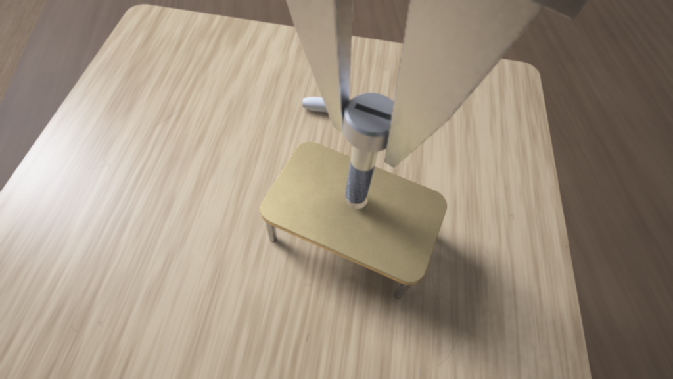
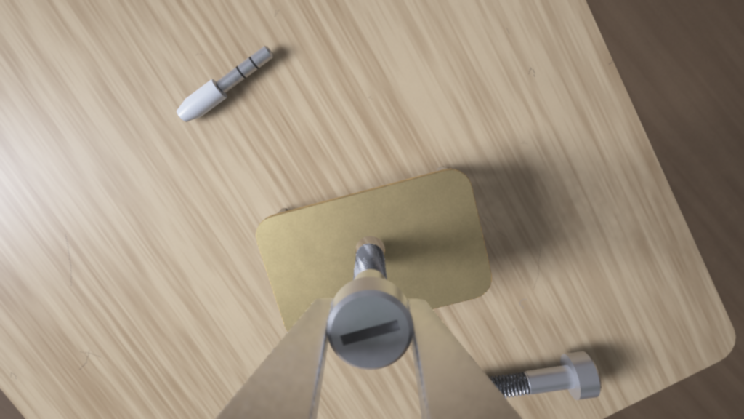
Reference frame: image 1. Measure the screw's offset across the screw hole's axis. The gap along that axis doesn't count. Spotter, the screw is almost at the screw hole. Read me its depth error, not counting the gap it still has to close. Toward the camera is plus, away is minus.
+1 mm
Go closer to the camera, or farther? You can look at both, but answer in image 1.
Farther.
